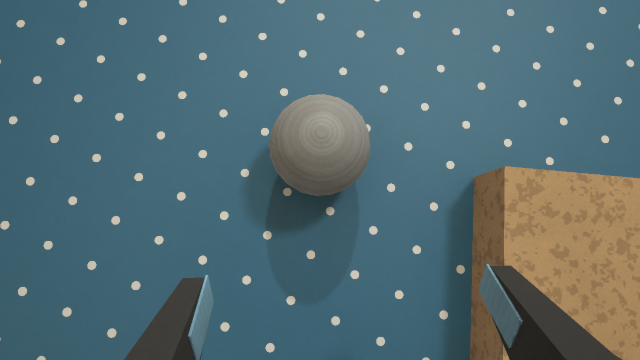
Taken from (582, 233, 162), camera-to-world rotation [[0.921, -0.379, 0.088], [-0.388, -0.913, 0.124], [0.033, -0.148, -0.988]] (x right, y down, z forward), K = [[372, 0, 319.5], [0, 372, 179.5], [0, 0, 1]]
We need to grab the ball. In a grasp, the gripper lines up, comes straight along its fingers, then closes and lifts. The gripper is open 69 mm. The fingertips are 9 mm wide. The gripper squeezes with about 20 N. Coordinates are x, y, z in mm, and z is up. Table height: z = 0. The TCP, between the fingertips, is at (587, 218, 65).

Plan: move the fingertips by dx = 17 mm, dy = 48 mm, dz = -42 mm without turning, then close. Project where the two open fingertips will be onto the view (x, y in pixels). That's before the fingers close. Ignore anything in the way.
(237, 136) and (415, 132)

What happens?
It's held firmly, and lifts cleanly.
